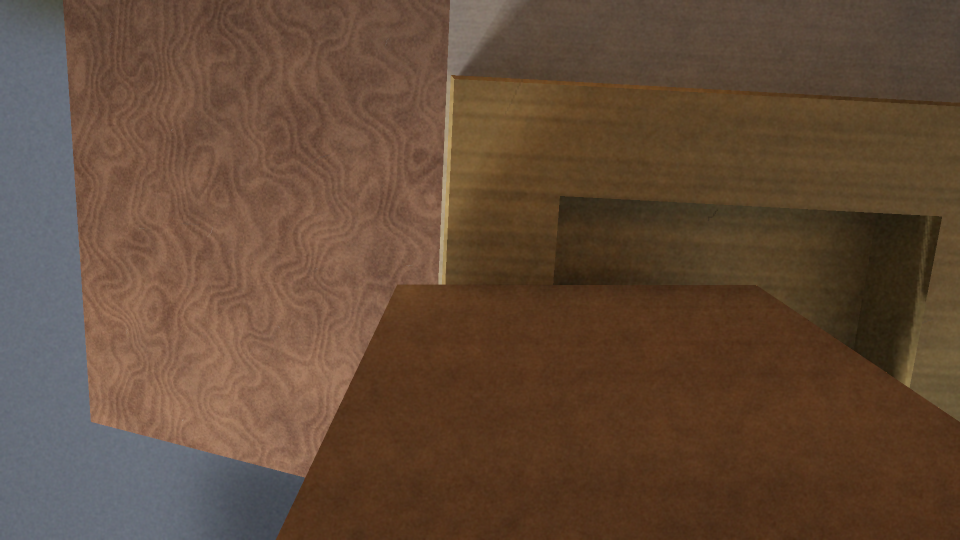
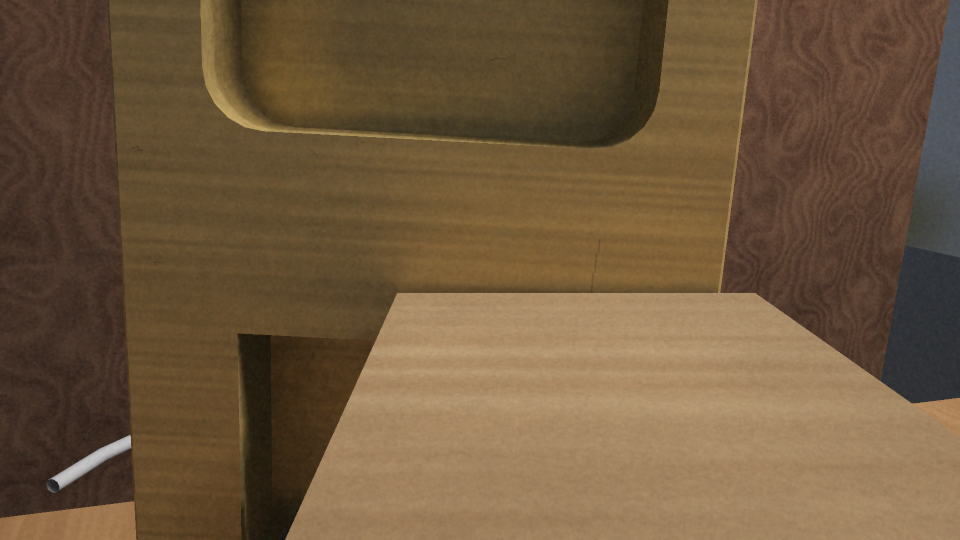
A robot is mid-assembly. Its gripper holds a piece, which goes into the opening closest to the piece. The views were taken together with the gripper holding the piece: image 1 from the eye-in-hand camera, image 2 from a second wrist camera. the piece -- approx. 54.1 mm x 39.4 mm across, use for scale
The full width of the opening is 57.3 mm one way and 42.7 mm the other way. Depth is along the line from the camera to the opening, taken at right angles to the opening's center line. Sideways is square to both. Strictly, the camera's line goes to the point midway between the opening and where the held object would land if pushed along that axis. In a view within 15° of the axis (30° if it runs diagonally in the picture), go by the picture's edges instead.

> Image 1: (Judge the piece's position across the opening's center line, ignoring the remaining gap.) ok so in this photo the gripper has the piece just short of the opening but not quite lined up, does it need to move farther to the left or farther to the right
farther to the right
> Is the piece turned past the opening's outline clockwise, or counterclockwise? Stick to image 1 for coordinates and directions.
counterclockwise
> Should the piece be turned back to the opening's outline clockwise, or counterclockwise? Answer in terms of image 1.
clockwise
